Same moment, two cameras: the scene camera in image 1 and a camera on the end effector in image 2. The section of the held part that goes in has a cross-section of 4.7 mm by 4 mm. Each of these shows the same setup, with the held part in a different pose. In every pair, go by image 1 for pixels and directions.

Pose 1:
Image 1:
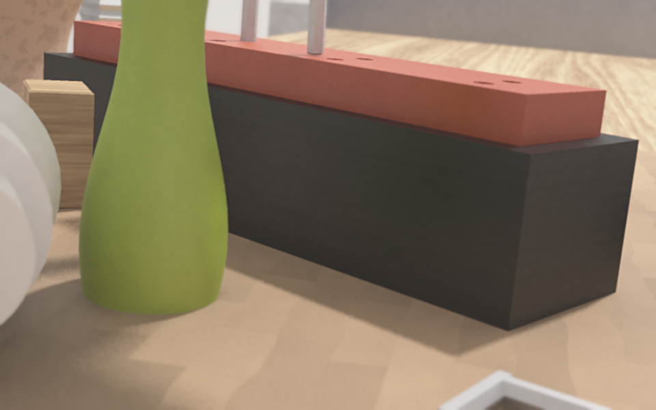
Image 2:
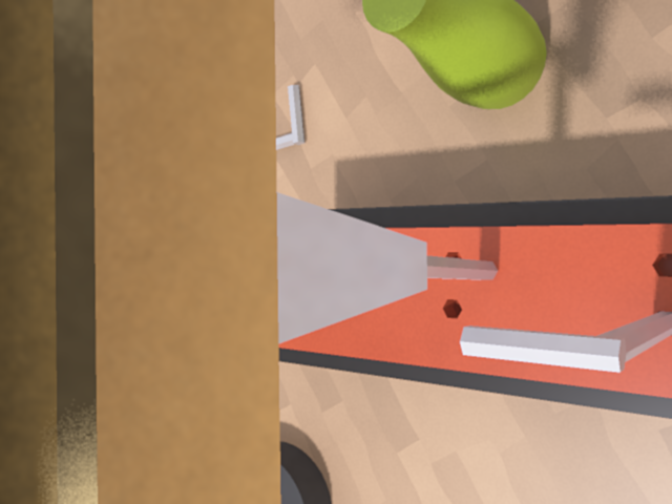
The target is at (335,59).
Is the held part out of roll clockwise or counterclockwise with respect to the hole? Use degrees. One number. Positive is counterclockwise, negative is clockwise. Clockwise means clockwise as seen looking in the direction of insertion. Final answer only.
2
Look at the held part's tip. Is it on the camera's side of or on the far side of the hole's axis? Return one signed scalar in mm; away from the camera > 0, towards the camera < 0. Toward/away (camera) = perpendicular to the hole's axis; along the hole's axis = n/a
7.5
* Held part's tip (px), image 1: (315,53)

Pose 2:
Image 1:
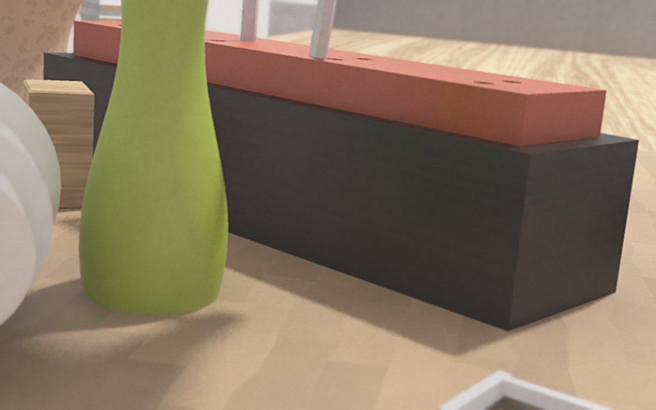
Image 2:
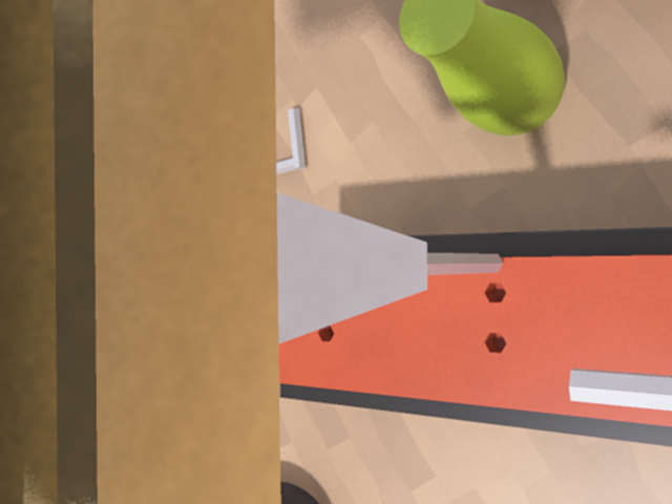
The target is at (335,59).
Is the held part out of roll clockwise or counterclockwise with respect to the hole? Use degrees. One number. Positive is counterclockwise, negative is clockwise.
0
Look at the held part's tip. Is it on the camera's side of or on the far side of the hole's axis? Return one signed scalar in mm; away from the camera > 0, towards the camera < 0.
-5.0
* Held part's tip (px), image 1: (317,57)

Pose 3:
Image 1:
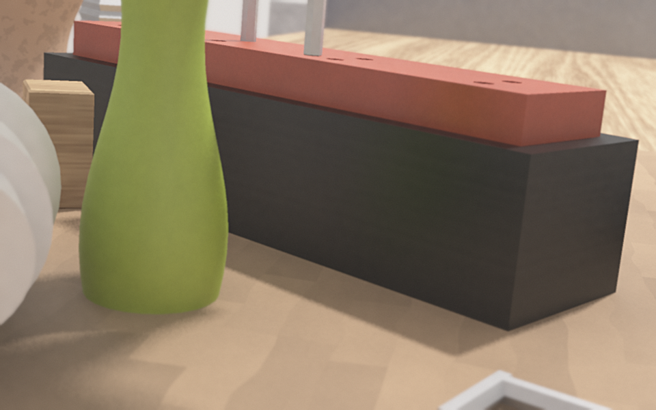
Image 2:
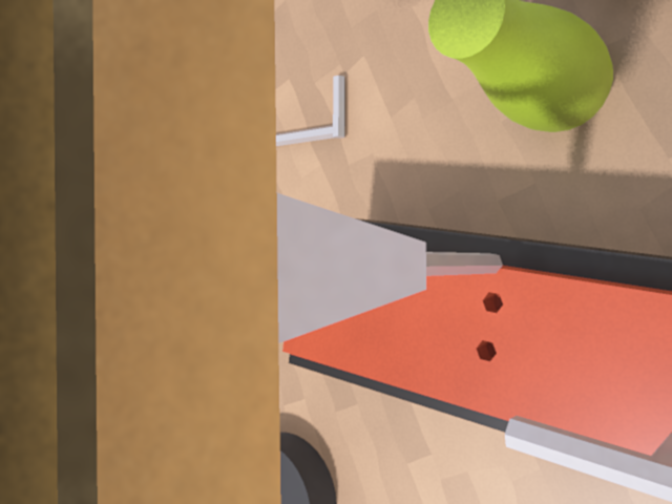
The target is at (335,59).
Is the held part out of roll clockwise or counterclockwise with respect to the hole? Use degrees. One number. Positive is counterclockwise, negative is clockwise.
-3
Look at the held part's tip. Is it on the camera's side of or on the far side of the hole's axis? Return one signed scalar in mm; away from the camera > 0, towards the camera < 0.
-6.9
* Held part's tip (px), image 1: (312,55)

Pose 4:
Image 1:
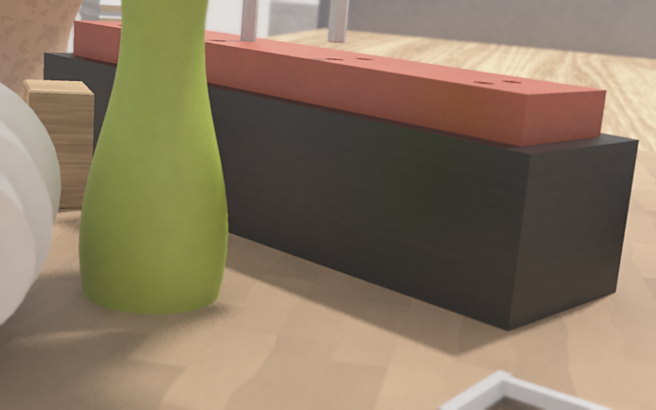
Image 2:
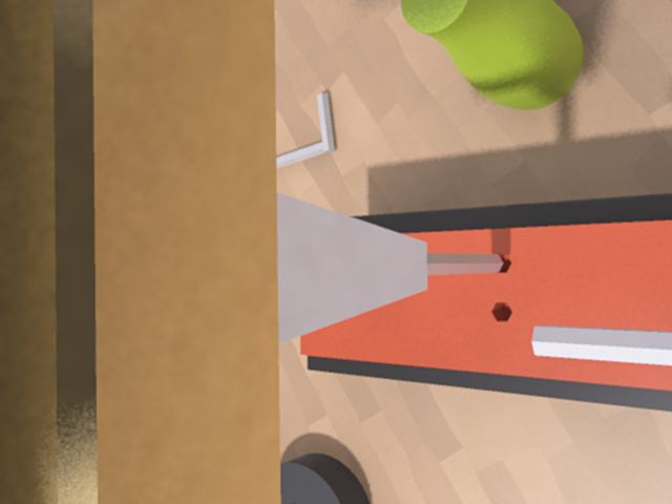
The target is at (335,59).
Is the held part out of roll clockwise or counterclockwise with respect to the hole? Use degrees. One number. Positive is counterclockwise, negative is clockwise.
0
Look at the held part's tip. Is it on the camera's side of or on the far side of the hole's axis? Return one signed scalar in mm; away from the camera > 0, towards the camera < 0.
0.0
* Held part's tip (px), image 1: (336,42)

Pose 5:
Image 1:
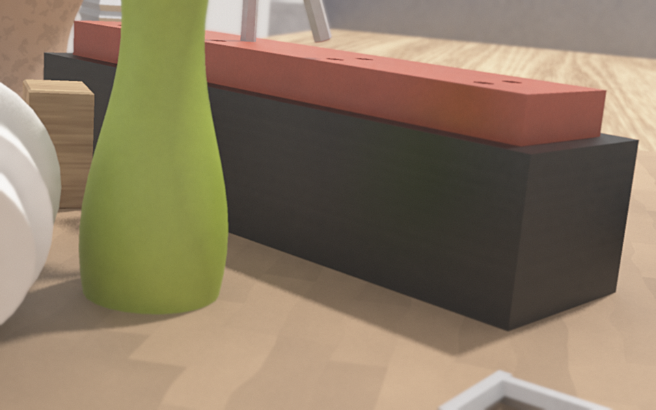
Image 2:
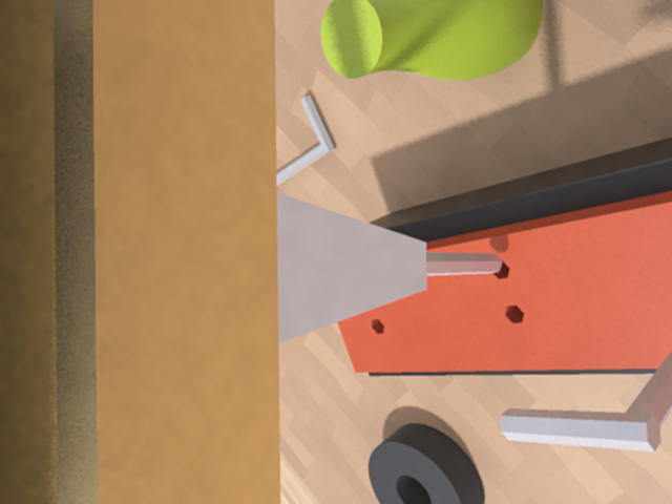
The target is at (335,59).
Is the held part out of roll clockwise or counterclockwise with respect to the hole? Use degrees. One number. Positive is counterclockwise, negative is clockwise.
1
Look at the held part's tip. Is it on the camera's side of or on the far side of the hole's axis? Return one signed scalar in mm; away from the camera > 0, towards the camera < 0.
-0.9
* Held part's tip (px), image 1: (323,40)
